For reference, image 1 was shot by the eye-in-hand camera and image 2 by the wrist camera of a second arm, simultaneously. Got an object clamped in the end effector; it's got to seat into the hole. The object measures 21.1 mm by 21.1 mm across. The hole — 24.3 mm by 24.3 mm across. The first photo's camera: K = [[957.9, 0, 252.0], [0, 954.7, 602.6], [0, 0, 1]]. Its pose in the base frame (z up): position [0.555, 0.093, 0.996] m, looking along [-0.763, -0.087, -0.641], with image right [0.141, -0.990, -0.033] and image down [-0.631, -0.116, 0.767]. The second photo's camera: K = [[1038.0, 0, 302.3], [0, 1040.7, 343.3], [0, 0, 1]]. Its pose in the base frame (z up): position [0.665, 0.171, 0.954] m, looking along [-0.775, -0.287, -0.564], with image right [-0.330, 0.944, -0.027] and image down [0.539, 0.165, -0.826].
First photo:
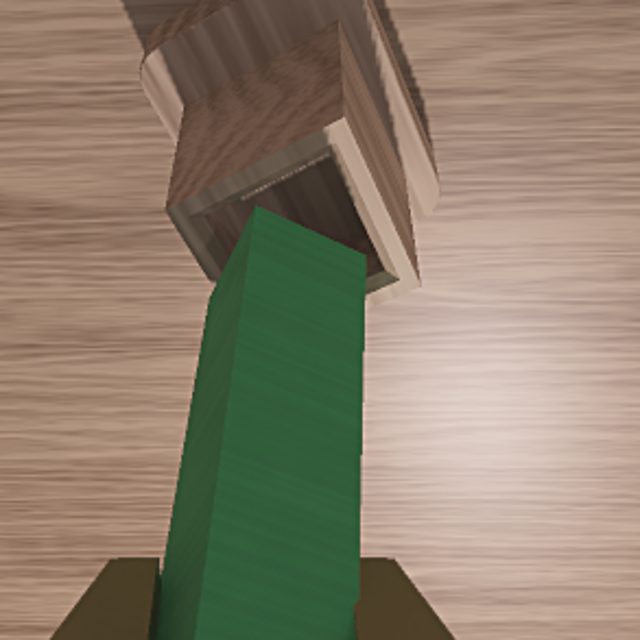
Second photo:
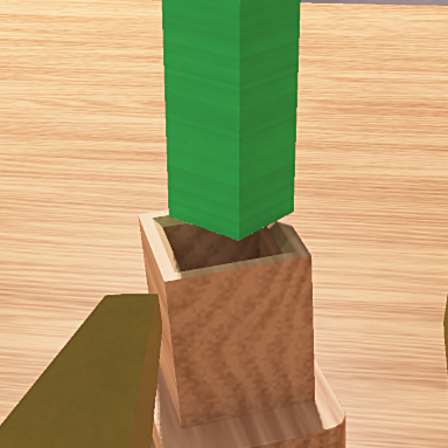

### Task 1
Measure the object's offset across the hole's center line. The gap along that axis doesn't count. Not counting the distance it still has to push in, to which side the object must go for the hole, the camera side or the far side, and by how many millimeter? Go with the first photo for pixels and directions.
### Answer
To the camera side, 3.3 mm.
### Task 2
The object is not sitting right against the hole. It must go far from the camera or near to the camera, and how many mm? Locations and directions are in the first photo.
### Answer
Near to the camera, by 3.3 mm.
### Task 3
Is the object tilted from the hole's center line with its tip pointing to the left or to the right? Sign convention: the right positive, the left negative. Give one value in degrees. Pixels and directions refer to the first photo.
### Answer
3
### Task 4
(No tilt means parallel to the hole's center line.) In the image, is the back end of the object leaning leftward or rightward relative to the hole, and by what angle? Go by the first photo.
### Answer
Leftward, 3°
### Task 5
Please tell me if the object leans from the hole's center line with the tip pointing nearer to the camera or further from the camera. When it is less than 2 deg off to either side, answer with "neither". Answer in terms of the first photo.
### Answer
Nearer
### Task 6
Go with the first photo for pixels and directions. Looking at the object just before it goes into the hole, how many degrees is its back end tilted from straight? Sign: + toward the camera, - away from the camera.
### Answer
-4°
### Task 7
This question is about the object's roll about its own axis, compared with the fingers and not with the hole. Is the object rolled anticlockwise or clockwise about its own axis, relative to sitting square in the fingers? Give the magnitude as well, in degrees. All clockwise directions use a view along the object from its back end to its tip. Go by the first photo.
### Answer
Clockwise, 24 deg
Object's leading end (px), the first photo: (285, 276)
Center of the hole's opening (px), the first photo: (296, 249)
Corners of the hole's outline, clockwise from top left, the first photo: (203, 222), (329, 158), (386, 275), (268, 328)
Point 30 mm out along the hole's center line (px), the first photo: (295, 349)
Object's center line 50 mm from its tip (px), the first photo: (264, 481)
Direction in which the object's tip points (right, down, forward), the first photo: [0.08, -0.81, 0.58]
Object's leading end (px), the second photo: (231, 215)
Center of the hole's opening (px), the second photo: (221, 234)
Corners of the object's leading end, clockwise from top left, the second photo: (168, 217), (225, 191), (293, 213), (238, 241)
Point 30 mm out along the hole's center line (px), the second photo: (211, 113)
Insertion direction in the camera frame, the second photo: [0.03, 0.83, 0.56]
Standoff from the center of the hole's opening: 3.4 mm
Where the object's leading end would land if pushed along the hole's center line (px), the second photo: (232, 228)
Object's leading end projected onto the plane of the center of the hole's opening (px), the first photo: (285, 266)
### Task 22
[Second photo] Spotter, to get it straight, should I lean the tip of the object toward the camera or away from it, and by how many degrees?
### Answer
Away from the camera, 3°
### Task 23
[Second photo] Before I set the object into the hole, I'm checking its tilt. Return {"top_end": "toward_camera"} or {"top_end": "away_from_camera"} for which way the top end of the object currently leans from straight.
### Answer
{"top_end": "away_from_camera"}
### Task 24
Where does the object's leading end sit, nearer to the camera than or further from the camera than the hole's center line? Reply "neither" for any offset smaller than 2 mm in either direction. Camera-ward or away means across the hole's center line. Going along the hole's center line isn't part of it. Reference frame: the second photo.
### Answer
Further
